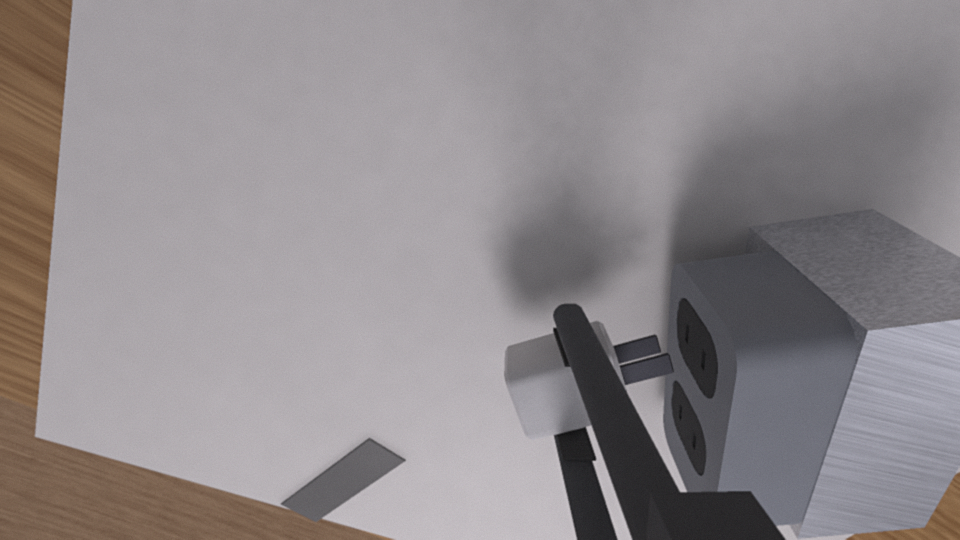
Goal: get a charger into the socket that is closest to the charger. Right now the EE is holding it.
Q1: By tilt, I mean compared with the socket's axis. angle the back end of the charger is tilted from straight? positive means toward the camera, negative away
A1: -7°
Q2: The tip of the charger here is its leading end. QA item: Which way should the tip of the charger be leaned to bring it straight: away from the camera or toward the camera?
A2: The tip should be leaned 7° away from the camera.
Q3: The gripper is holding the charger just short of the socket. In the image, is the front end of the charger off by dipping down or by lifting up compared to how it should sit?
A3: up
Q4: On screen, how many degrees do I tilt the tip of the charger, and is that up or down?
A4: 8°, down
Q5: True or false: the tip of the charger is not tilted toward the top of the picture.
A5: False
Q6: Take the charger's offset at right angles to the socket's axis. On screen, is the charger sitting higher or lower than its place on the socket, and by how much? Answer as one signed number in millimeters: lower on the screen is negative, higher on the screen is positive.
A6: -1 mm
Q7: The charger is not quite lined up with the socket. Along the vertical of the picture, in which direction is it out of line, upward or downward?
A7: Downward
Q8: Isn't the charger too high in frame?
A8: No
